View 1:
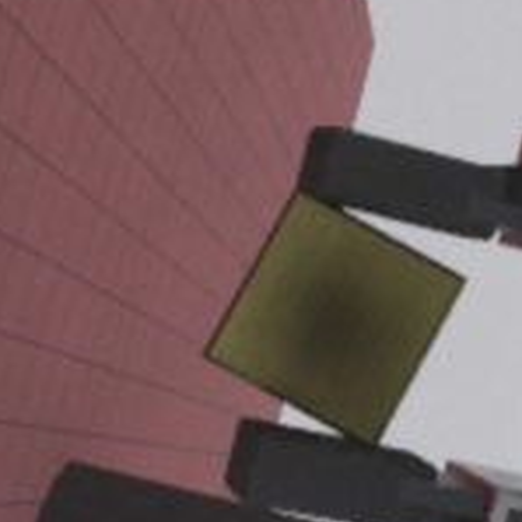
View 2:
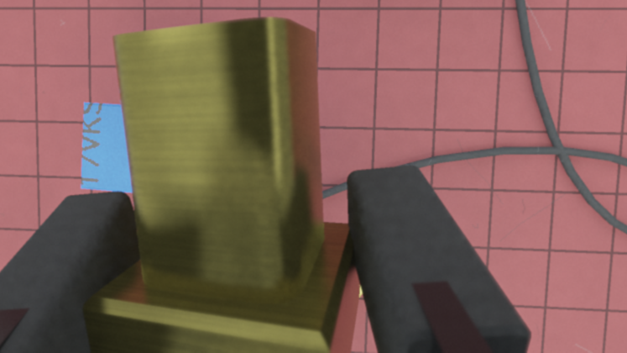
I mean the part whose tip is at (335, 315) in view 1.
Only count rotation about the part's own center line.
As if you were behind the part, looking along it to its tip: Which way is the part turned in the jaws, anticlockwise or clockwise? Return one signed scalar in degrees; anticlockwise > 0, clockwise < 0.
15
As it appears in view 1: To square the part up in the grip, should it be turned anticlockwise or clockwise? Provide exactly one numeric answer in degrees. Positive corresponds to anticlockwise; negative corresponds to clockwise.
15
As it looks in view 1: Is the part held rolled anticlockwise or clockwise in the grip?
clockwise
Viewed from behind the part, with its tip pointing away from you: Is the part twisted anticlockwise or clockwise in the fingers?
anticlockwise
